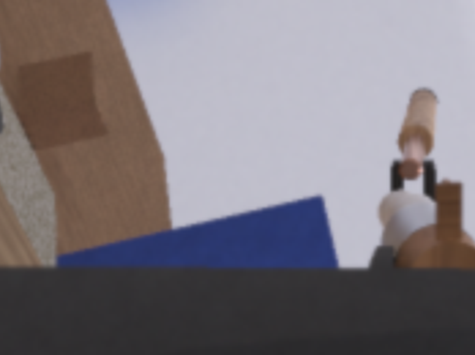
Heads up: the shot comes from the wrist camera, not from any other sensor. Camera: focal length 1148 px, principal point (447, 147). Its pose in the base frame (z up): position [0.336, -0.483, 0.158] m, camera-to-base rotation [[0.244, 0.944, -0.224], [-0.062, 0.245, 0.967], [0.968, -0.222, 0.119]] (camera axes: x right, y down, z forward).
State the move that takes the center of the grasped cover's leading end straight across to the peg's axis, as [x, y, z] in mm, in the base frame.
[-4.6, -2.2, 2.7]

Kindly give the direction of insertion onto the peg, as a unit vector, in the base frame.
[-0.35, 0.92, 0.15]

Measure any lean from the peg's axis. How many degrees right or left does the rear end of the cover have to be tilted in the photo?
10° left.

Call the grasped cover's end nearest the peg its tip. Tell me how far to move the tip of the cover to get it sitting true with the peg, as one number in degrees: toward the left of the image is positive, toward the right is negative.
-10°

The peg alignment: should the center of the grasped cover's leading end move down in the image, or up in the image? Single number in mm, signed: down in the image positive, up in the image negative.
-5.5

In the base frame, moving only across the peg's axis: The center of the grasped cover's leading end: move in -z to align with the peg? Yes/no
no

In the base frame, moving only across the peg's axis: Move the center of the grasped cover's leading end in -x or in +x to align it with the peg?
-x

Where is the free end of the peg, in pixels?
(410, 169)

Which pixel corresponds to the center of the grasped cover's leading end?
(399, 211)

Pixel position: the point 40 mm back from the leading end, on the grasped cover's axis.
(432, 259)

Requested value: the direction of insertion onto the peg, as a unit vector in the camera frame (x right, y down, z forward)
[0.00, -0.14, 0.99]

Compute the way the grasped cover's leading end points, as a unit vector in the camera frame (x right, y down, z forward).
[-0.18, -0.15, 0.97]

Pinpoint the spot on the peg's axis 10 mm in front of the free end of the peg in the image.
(409, 177)

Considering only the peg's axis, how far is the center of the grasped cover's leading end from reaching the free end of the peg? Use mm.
Can't tell exactly when looking along the axis: roughly 8 to 34 mm. A side view would help.

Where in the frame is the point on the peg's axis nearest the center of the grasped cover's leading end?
(407, 185)

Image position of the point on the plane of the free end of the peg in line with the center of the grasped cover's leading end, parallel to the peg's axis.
(403, 194)

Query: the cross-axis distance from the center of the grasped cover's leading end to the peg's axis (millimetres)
5.8 mm
